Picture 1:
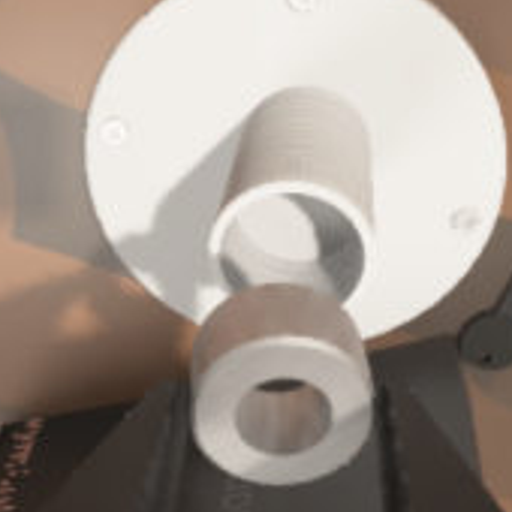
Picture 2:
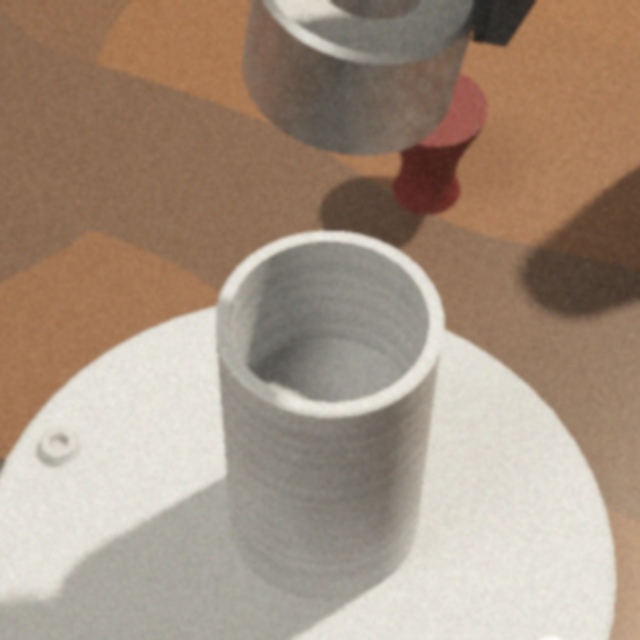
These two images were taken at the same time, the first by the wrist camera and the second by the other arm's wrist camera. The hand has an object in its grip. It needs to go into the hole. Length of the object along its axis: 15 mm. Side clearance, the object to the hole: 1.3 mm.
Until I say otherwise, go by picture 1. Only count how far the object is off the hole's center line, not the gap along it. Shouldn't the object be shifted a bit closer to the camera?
No

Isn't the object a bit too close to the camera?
Yes

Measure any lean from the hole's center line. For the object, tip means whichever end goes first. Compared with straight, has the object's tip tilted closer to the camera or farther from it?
Farther from the camera.

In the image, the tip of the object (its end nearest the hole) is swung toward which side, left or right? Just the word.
left
